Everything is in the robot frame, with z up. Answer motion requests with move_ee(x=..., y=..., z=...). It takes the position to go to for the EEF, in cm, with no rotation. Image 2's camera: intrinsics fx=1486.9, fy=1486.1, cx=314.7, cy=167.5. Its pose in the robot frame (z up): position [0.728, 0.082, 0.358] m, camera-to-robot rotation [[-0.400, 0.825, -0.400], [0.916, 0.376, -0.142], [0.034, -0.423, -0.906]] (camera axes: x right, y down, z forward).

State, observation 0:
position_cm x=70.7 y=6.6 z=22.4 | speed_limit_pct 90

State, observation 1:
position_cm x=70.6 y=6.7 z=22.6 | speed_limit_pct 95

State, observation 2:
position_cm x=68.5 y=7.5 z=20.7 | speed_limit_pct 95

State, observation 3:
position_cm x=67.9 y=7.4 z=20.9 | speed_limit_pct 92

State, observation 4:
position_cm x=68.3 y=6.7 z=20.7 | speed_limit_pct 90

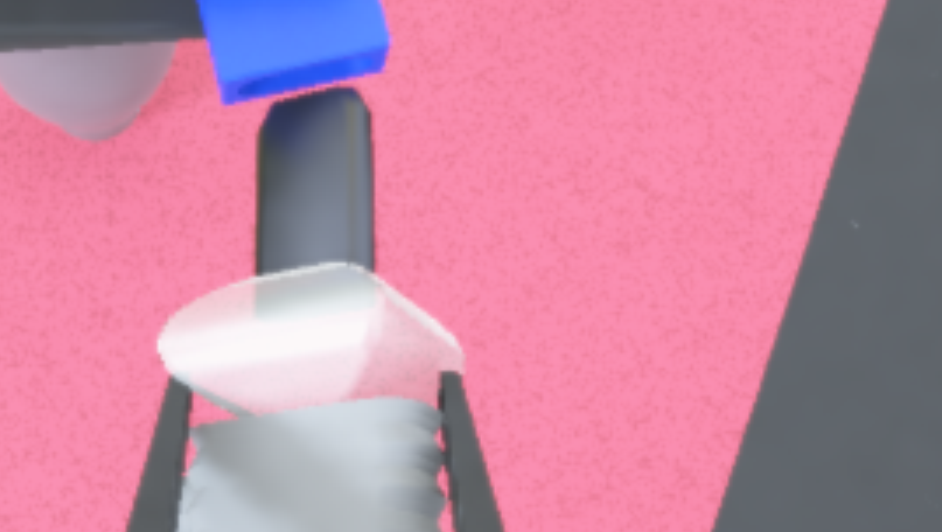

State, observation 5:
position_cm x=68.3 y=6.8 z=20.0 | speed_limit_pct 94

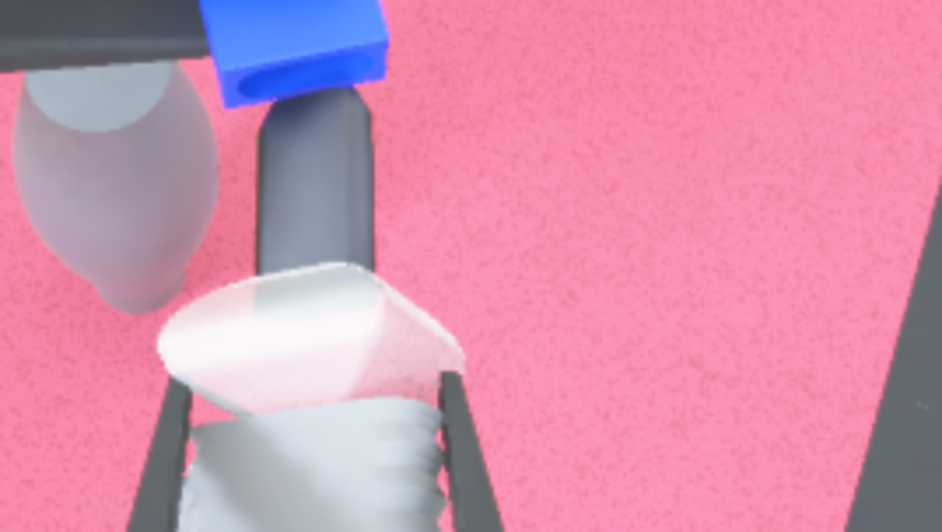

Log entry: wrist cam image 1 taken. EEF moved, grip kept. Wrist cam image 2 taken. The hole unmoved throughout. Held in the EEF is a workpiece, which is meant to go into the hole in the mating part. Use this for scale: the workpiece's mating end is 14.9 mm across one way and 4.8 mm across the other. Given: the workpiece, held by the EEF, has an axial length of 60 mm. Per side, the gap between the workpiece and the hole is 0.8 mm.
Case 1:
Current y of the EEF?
6.8 cm
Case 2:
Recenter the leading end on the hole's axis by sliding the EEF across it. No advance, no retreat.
move_ee(x=68.3, y=6.7, z=20.2)
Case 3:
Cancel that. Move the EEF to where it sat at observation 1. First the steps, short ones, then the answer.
Now at x=68.3 y=6.8 z=20.0
Move by x=2.3 y=-0.1 z=2.6
x: 68.3 + 2.3 = 70.6
y: 6.8 - 0.1 = 6.7
z: 20.0 + 2.6 = 22.6
=> move_ee(x=70.6, y=6.7, z=22.6)
